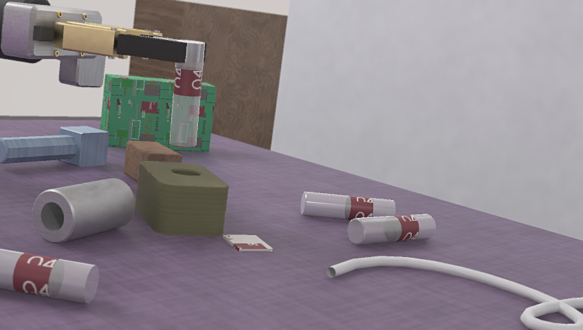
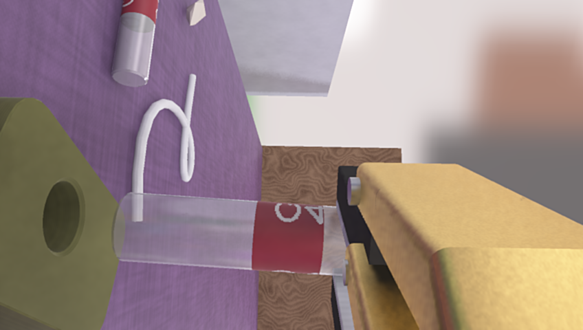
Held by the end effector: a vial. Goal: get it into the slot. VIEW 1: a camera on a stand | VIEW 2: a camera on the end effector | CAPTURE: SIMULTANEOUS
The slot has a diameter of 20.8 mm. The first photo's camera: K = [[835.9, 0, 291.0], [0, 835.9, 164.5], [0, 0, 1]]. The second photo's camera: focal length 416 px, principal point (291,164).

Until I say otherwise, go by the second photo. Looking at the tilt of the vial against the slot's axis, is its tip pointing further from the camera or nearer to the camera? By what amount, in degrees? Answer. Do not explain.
1 deg nearer
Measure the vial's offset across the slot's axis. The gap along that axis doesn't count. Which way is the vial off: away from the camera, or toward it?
toward
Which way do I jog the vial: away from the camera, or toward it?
away
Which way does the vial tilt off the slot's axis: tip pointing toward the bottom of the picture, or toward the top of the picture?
Up
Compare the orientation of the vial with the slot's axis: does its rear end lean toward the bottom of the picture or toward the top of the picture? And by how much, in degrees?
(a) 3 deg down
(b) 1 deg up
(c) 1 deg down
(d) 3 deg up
a
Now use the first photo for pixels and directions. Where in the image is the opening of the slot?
(186,172)
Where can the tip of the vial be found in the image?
(182,145)
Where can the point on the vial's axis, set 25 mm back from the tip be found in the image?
(185,110)
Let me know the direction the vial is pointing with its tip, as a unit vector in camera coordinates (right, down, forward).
[-0.11, 0.97, 0.22]
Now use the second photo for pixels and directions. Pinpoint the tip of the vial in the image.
(124,226)
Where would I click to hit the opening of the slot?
(66,216)
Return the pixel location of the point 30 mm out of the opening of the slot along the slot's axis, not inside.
(168,218)
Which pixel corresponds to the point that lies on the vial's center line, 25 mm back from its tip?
(213,232)
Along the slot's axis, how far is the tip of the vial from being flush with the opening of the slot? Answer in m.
0.0190 m
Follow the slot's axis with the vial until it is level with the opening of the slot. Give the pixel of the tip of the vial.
(56,224)
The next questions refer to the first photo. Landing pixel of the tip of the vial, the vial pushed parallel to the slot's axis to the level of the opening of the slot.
(179,170)
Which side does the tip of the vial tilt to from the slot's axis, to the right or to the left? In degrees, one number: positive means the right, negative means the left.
2
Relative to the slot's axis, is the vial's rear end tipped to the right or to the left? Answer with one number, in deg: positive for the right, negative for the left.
-2
